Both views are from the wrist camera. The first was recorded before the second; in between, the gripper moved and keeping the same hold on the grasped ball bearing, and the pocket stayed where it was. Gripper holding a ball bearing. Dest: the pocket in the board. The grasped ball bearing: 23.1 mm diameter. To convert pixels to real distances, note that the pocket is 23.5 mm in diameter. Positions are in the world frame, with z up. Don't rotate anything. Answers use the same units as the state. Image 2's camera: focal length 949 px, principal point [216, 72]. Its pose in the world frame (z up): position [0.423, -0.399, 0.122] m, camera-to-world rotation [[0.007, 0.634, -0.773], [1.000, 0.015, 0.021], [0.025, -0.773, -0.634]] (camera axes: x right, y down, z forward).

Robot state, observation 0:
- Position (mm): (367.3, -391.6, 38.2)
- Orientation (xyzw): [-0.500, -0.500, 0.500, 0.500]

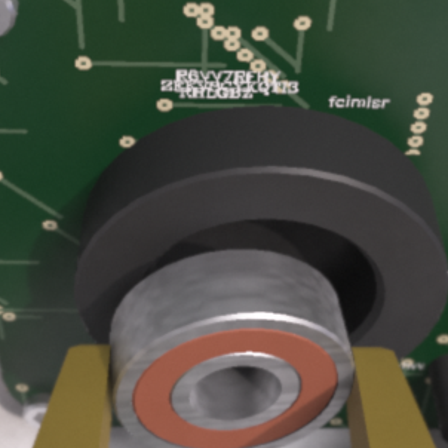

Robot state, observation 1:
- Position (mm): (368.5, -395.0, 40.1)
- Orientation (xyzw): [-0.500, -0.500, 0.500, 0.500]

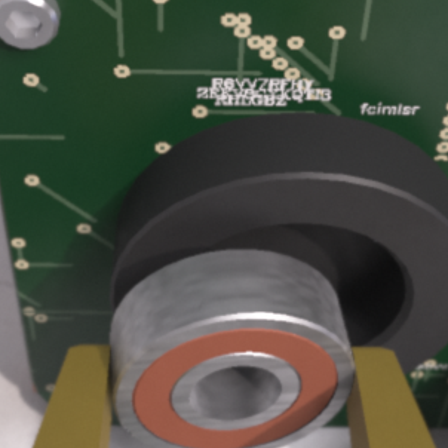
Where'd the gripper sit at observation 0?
(367.3, -391.6, 38.2)
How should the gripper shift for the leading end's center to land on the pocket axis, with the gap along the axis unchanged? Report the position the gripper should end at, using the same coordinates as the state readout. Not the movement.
(368.5, -388.0, 39.6)
